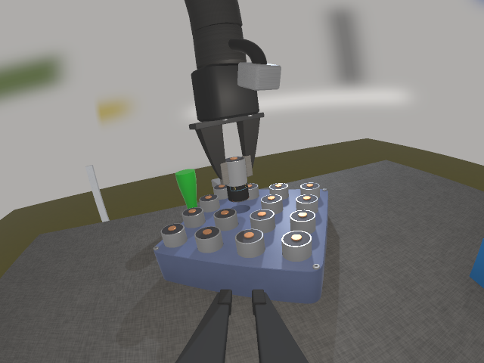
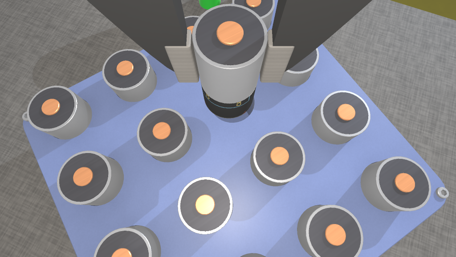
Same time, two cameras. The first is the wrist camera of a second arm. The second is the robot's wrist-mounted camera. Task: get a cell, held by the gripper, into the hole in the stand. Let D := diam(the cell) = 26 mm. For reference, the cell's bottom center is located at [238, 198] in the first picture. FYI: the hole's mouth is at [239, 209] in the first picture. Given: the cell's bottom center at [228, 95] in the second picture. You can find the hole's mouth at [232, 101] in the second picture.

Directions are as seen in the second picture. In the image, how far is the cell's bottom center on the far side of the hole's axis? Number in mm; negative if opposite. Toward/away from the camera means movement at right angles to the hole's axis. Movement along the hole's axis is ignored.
-4
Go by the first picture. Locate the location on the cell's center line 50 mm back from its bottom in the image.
[233, 159]
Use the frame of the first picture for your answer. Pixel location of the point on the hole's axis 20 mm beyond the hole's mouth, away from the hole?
[237, 194]
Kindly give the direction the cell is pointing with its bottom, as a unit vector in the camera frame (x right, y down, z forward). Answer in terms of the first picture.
[0.11, 0.94, 0.31]
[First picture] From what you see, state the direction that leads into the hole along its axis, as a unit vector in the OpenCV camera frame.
[0.13, 0.94, 0.30]
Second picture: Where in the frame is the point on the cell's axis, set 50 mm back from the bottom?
[230, 34]
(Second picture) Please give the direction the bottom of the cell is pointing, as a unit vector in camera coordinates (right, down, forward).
[-0.01, 0.28, 0.96]
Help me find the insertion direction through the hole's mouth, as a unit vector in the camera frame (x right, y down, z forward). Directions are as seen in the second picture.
[0.00, 0.30, 0.95]
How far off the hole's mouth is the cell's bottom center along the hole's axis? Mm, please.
17 mm
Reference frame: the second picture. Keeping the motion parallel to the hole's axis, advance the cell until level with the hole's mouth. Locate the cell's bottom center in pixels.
[228, 107]
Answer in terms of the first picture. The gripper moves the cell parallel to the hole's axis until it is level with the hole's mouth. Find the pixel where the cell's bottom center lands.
[240, 210]
